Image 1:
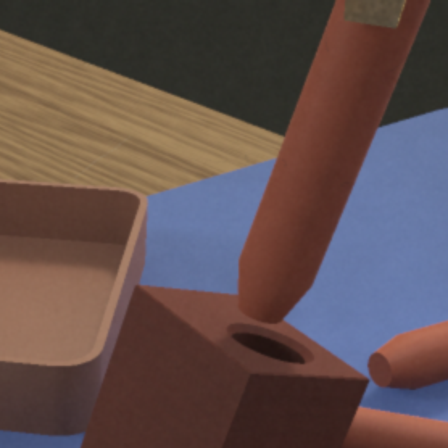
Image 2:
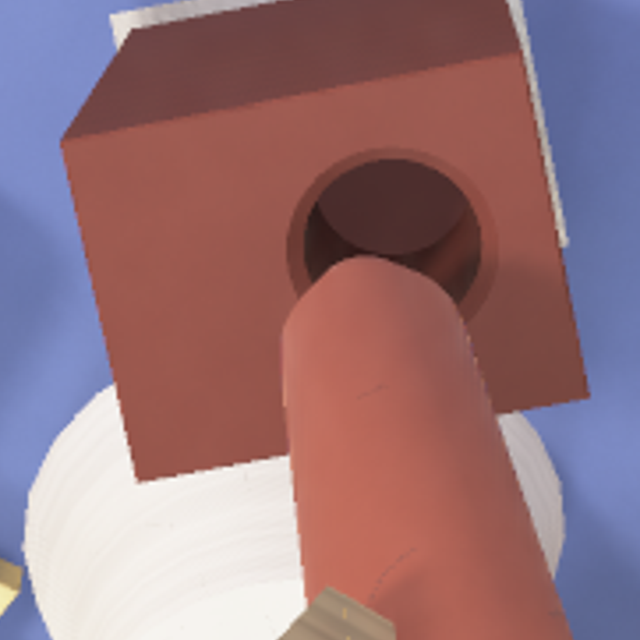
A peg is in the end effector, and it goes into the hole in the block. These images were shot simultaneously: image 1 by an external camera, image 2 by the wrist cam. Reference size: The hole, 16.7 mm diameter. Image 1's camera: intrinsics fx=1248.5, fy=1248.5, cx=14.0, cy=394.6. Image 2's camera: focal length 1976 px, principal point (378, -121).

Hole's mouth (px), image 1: (270, 343)
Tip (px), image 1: (259, 312)
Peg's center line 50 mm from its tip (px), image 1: (348, 87)
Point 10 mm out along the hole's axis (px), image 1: (286, 300)
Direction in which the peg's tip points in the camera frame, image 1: [-0.25, 0.84, 0.49]
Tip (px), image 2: (363, 308)
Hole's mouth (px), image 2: (392, 250)
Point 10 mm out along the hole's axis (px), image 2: (392, 286)
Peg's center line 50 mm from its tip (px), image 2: (432, 611)
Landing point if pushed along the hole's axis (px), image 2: (364, 288)
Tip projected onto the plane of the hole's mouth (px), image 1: (250, 335)
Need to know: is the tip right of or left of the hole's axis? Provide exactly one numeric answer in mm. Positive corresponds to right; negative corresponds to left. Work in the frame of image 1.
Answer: -4.4
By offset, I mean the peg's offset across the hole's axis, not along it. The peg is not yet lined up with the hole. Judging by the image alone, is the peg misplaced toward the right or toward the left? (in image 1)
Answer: Toward the left
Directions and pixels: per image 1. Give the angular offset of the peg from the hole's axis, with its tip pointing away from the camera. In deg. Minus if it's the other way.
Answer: 7
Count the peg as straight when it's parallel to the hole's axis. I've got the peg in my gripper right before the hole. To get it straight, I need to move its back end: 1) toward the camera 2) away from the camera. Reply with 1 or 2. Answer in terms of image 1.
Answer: 2
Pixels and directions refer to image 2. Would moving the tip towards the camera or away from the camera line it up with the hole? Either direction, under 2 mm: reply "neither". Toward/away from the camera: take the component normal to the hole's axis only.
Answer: Towards
